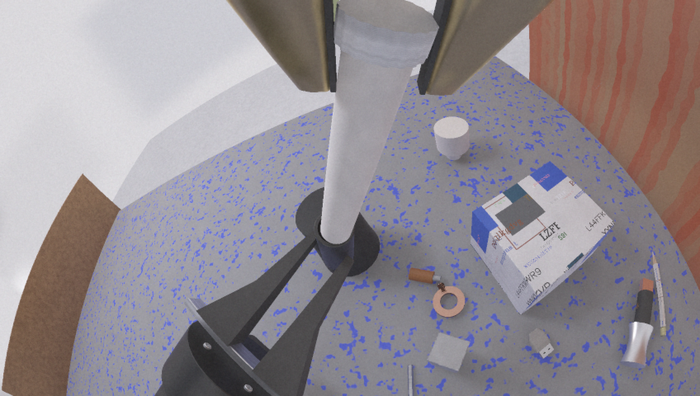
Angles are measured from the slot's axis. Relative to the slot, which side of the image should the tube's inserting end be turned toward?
Right
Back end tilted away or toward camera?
toward
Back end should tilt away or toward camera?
away
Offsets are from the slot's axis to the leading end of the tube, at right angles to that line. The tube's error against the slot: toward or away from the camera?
Toward
